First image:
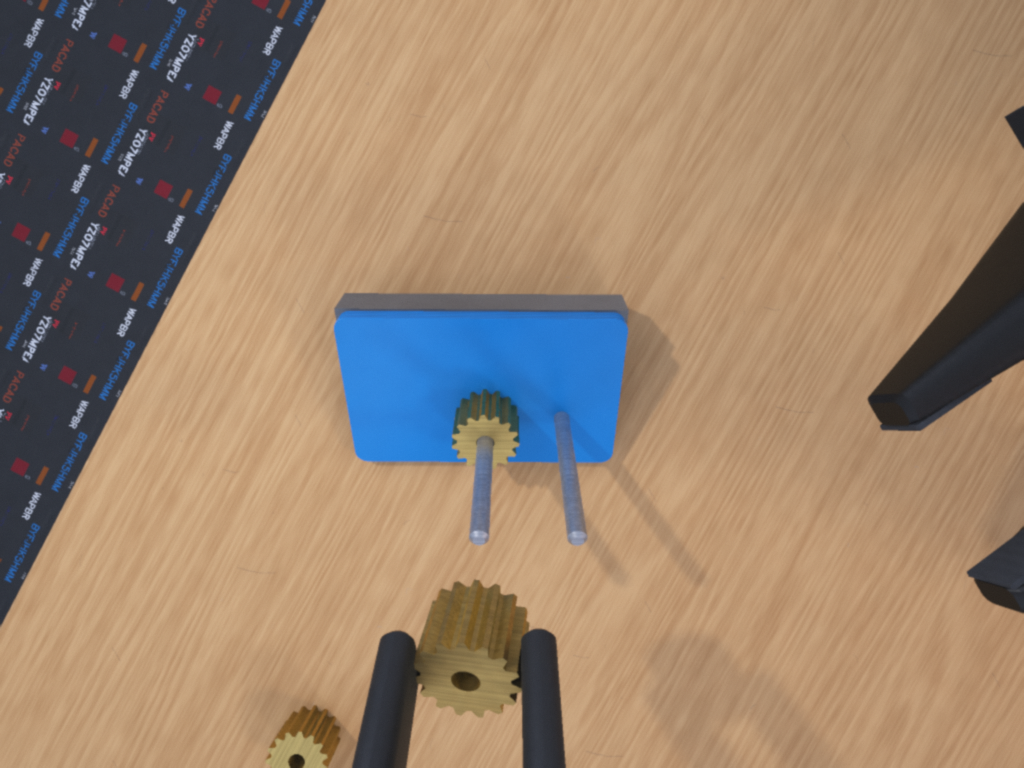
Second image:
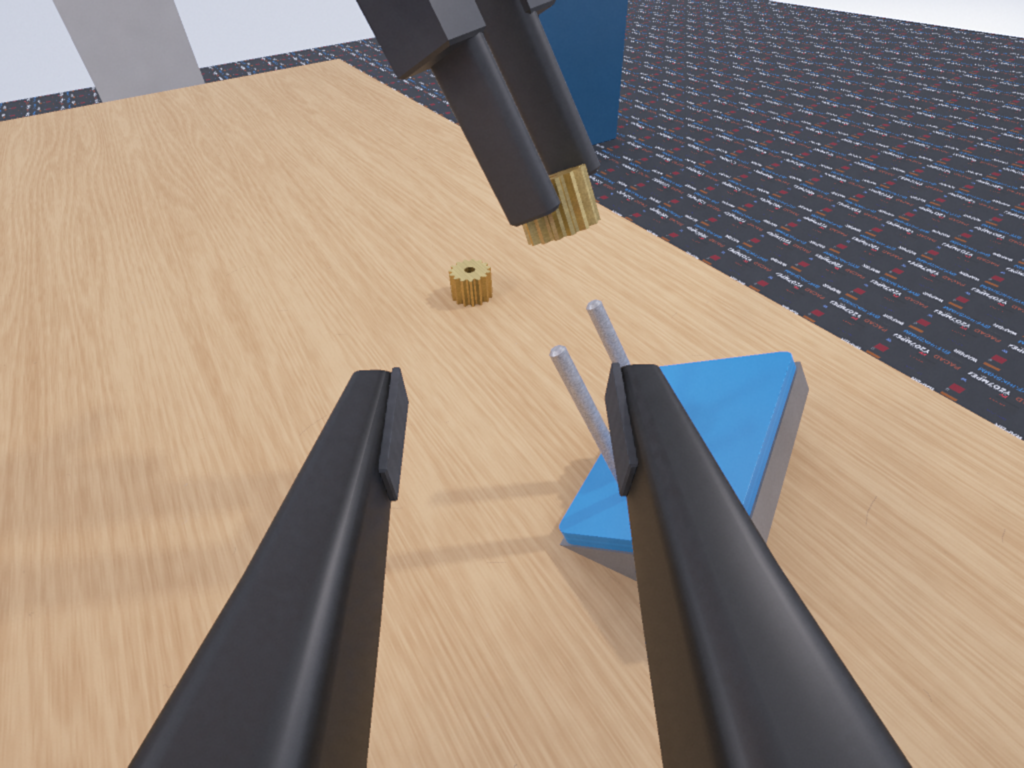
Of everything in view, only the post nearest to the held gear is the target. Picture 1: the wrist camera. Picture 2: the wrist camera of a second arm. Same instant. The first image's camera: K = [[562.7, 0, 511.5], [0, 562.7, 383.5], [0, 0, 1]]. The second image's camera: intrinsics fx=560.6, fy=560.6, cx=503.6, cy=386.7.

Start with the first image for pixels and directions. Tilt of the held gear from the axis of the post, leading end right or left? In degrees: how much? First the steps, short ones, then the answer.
Leading end at (480, 616)
10 mm back along its center line: (472, 651)
If it were straight, that would be at (477, 654)
The difference has a component of 5.8 px left
At about 4.3 px/mm, that's 5.8 / 4.3 = 1.3 mm
Its back end leans asin(1.3 / 10) = 7° that way, so its leading end points right
=> Right, 7°
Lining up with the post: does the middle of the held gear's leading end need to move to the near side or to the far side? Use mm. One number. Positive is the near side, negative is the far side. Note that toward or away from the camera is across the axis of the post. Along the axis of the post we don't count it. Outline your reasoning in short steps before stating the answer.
The first image: leading end at (480, 616), post at (478, 540)
The second image: leading end at (564, 231), post at (592, 302)
Let g be the gap along the axis, d the offset away from the first image's camera, and s the offset to the right in the first image
s ≈ 1.5 mm
In the first image it looks 18.1 mm out along the axis: 0.73 g + 0.68 d = 18.1
In the second image it looks 1.5 mm across the axis (right is positive): -0.78 d - 0.63 s = 1.5
Solving: g = 27.7 mm, d = -3.1 mm
=> -3.1
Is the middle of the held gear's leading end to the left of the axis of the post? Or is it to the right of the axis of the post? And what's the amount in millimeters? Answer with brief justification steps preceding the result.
Leading end at (480, 616), post at (478, 540)
Gap along the axis ≈ 27.7 mm
Pushed straight on, it lands at (484, 533)
Its miss has a component of 5.3 px right
Scale that way ≈ 3.43 px/mm
Offset = 5.3 / 3.43 = 1.5 mm
=> Right, 1.5 mm
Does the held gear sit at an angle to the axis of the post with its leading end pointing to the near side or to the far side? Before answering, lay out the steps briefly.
If it were straight, the held gear would be seen about 54° from end-on
It's seen about 50° from end-on
Its back end leans 54 - 50 = 4° to the near side, so its leading end points to the far side
=> Far side
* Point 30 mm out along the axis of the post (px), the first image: (472, 632)
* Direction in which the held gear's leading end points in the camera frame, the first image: [0.13, -0.45, 0.89]
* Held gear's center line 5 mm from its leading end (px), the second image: (559, 217)
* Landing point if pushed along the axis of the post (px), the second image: (597, 303)
